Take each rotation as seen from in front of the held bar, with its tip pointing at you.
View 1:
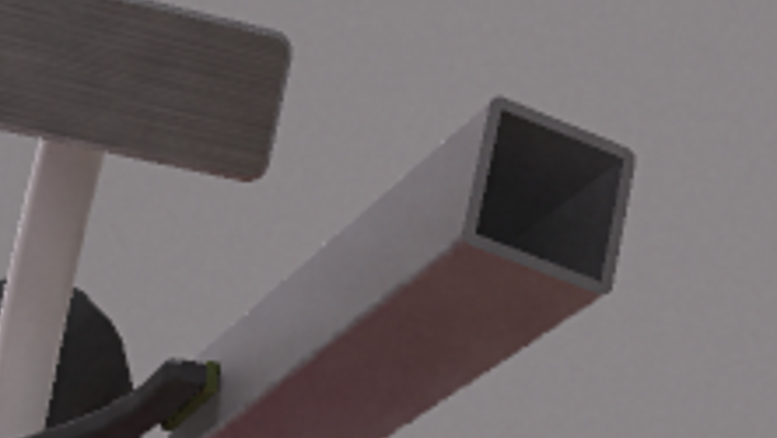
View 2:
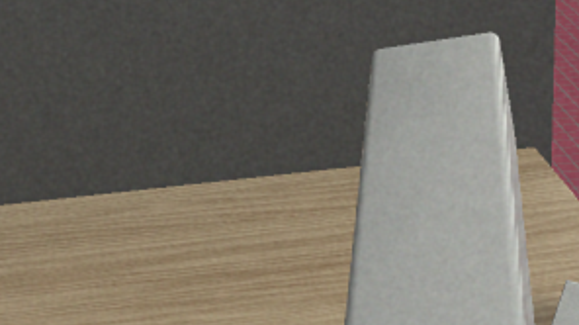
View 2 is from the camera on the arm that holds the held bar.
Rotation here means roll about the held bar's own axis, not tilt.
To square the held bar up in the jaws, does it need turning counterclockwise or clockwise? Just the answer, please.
counterclockwise
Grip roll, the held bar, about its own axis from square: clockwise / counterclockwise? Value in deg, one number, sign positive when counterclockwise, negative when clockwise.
-9
